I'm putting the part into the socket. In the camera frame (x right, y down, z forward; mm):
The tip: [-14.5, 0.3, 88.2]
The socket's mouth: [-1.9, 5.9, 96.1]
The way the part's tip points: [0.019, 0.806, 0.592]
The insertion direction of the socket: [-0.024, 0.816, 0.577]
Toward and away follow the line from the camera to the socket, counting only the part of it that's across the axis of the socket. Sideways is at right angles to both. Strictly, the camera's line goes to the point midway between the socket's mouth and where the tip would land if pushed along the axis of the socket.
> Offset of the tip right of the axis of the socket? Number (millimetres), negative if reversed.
-13.0

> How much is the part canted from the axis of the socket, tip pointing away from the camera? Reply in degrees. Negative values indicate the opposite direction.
1

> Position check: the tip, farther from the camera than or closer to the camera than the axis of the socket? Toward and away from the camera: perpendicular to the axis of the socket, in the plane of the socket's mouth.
closer

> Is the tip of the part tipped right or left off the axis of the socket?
right
